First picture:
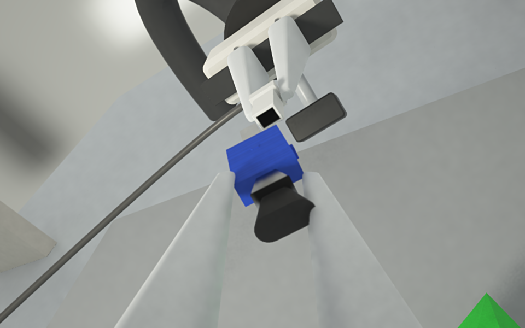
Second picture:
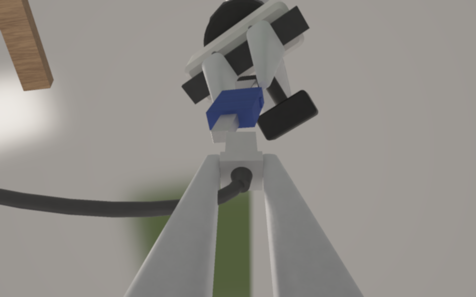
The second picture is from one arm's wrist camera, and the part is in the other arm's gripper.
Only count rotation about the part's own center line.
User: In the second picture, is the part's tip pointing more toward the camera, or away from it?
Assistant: toward
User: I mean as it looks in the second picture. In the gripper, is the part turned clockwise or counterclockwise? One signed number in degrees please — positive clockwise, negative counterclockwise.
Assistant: 25.1
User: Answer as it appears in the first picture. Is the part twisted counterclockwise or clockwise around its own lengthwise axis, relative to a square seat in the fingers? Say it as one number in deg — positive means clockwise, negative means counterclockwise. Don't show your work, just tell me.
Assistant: -25.1
